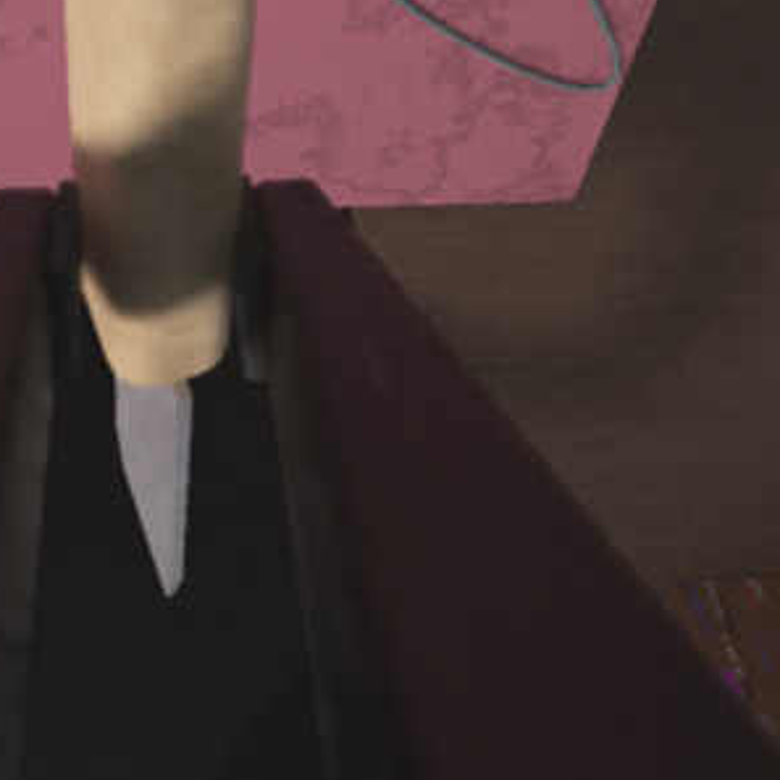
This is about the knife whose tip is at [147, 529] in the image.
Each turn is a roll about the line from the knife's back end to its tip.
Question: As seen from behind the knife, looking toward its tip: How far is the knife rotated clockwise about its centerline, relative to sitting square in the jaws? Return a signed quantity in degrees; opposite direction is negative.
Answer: -18
